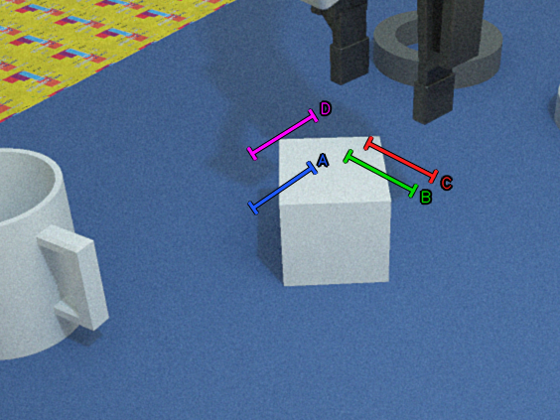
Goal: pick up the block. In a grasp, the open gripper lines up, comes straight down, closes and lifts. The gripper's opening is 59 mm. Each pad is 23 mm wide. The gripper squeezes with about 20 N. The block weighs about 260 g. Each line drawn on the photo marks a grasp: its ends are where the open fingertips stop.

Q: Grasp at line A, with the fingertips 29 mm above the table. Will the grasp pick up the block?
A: No
